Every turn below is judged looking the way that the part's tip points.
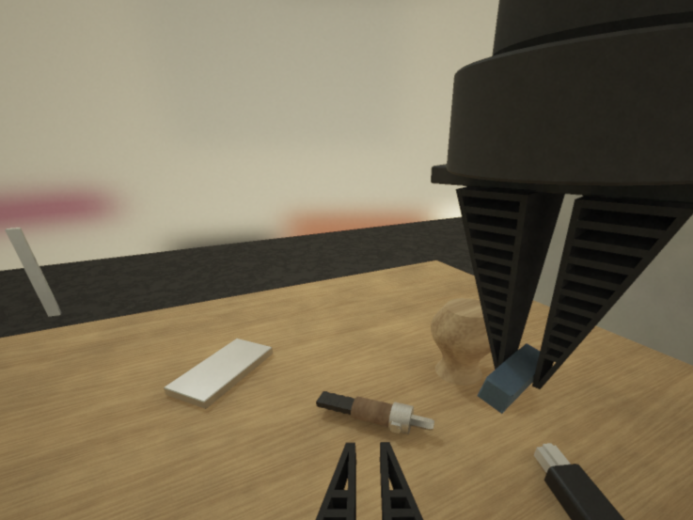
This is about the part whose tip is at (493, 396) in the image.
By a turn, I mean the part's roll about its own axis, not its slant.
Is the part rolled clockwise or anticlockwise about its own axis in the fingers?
anticlockwise
